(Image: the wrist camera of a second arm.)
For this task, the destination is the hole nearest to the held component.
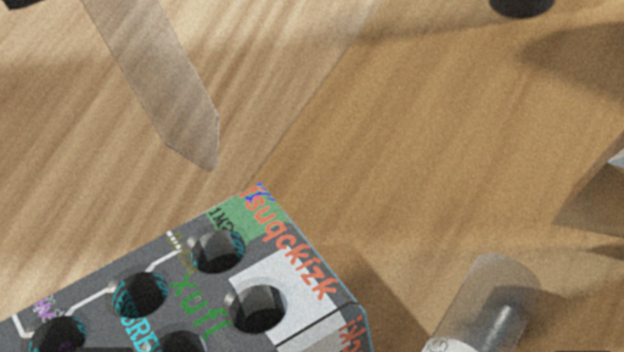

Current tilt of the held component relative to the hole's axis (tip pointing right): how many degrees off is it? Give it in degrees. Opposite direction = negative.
+9
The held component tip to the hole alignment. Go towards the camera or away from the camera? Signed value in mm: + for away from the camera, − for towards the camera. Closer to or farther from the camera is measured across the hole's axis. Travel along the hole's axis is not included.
-4.3
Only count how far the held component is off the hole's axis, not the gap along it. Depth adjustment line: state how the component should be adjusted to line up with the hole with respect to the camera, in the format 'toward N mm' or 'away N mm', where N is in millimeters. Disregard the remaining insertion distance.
toward 4.3 mm
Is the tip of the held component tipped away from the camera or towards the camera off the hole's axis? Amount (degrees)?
towards, 8°
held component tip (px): [211, 166]
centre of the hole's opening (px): [257, 305]
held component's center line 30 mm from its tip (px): [127, 13]
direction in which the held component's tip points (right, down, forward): [0.31, 0.73, 0.61]
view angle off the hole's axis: 37°
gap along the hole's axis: 31.8 mm
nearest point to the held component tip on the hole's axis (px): [218, 185]
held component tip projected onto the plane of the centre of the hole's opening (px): [251, 287]
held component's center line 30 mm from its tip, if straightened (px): [162, 16]
